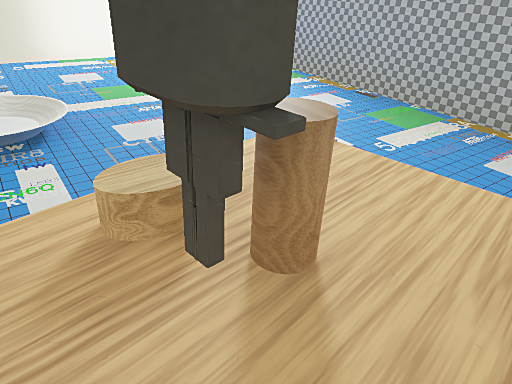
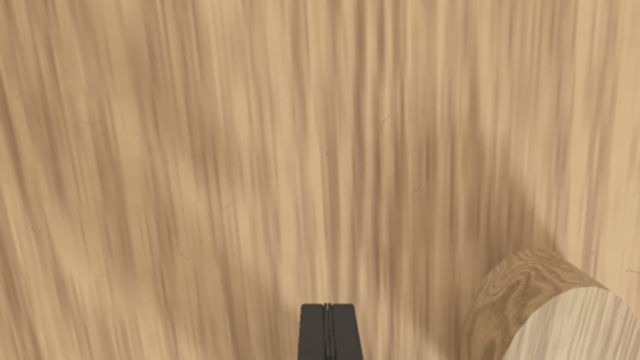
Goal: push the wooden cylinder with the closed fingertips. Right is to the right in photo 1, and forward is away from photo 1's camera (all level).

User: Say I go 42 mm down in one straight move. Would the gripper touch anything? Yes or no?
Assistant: Yes
